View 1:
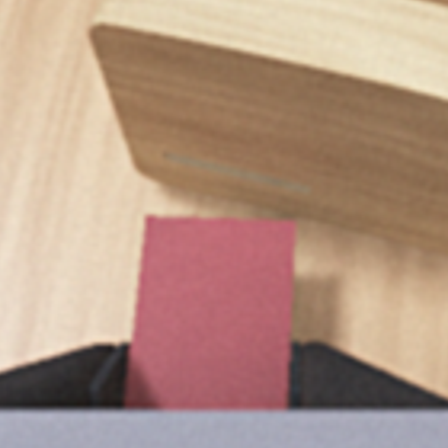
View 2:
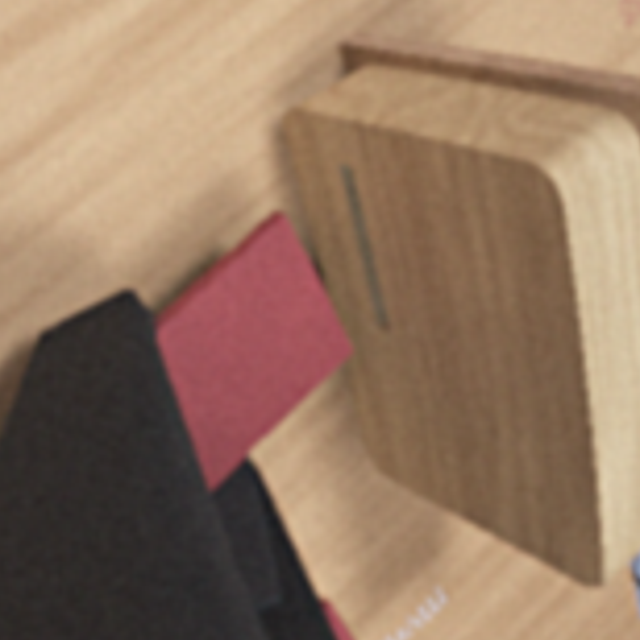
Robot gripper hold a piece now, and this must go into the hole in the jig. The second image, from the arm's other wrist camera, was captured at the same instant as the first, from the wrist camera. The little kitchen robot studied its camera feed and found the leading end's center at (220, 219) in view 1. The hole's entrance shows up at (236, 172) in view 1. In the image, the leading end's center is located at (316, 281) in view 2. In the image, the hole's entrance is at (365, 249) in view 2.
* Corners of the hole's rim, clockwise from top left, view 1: (164, 152), (309, 186), (309, 194), (166, 159)
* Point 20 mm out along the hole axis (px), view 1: (198, 283)
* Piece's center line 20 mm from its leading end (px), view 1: (210, 339)
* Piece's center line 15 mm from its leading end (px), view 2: (234, 360)
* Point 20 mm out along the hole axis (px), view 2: (248, 323)
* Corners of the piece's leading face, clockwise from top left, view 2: (274, 208), (285, 212), (354, 349), (344, 345)
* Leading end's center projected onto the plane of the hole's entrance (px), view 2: (366, 250)
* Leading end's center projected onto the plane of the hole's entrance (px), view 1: (237, 172)

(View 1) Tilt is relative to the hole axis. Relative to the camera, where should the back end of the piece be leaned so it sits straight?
Away from the camera

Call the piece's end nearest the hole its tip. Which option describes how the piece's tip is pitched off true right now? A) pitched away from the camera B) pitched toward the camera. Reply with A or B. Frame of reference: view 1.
A

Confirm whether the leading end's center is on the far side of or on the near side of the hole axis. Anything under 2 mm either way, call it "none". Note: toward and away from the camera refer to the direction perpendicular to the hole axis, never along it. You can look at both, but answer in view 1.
none

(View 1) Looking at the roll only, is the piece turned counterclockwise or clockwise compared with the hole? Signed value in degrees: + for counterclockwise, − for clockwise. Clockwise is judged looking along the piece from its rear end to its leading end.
-1

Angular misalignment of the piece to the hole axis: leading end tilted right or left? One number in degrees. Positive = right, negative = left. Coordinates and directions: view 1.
-13

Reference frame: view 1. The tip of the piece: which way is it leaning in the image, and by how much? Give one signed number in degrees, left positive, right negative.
13°
